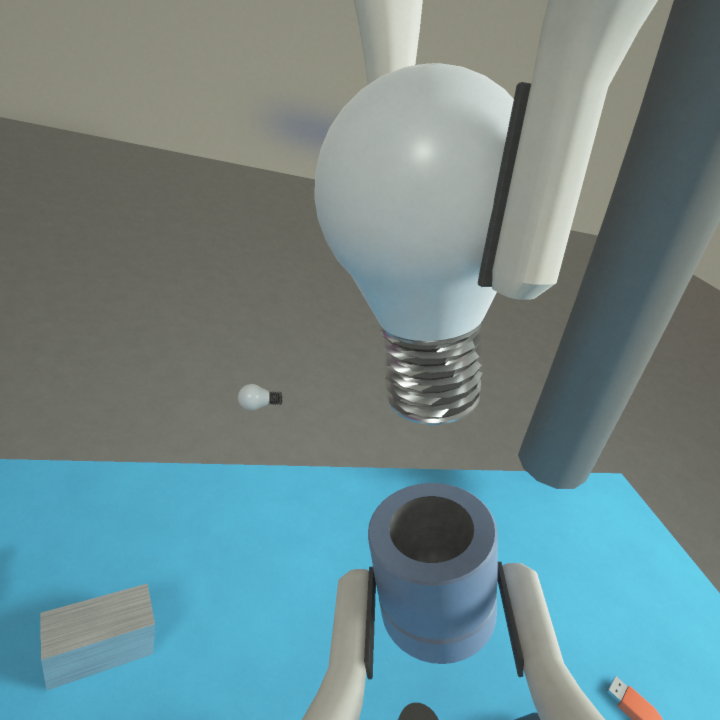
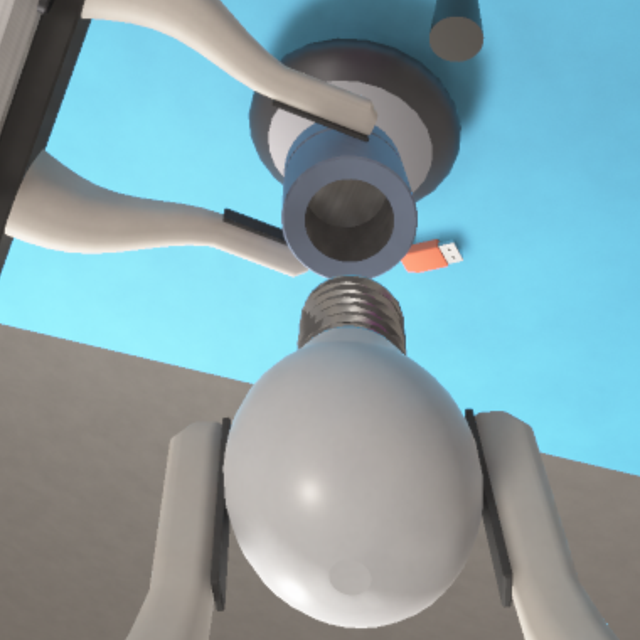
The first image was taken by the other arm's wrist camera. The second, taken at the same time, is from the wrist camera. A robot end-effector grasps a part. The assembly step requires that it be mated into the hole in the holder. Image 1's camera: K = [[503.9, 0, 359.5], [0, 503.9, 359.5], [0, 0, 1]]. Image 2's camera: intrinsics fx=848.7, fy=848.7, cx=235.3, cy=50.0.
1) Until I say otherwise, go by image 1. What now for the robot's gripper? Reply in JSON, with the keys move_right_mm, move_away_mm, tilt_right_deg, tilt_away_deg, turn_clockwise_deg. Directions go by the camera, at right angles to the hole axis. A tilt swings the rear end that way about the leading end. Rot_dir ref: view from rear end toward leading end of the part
{"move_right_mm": -2.0, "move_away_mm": 0.4, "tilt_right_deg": -1, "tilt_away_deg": 3, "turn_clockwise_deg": 0}
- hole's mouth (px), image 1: (431, 527)
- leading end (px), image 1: (433, 396)
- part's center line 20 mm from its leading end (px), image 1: (428, 271)
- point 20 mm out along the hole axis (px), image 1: (423, 439)
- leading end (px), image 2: (351, 318)
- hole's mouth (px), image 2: (349, 221)
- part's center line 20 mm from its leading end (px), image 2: (351, 412)
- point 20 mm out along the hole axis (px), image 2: (356, 278)
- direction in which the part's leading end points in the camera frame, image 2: [0.14, -0.22, 0.97]
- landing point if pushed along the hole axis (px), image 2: (342, 230)
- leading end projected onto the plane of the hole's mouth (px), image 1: (442, 528)

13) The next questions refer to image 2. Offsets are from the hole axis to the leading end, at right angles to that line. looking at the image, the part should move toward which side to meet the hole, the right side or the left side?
the right side

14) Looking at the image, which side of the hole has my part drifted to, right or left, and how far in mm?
Left, 1.3 mm
